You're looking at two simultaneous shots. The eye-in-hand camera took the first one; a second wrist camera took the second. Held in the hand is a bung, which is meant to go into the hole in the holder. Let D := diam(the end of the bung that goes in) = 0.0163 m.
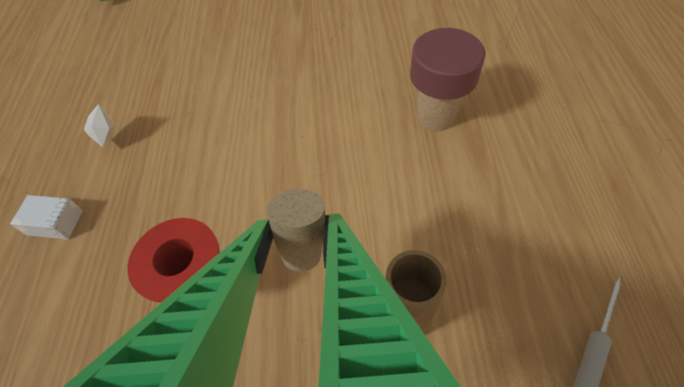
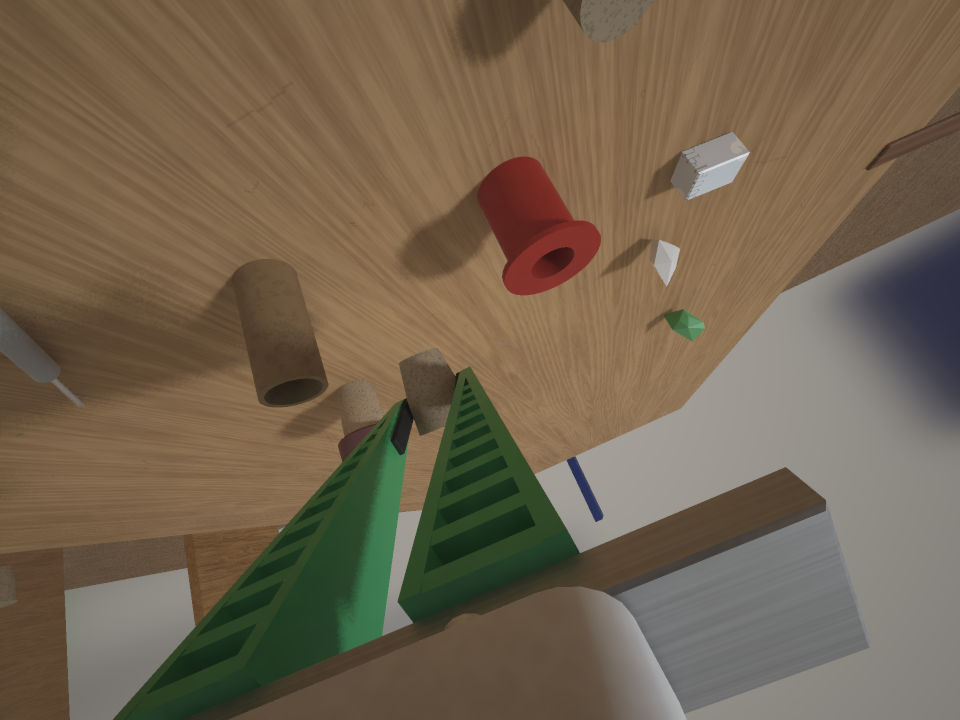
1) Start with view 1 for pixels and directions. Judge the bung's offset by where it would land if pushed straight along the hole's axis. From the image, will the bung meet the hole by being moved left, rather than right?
No

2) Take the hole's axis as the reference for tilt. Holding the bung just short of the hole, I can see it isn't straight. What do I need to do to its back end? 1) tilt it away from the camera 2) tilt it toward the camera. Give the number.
2

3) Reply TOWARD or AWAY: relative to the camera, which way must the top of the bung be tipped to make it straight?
TOWARD

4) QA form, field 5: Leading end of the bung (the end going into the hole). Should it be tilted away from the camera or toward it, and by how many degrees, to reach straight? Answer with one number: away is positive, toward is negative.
17°

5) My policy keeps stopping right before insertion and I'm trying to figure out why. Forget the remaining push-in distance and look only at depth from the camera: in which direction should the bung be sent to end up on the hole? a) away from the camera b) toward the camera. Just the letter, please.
b

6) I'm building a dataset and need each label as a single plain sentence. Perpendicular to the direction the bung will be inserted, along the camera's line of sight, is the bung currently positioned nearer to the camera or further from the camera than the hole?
It is positioned further from the camera.

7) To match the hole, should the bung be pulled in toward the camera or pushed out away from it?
Pulled in

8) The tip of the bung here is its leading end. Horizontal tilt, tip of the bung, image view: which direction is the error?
Left

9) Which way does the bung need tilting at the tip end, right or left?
Right
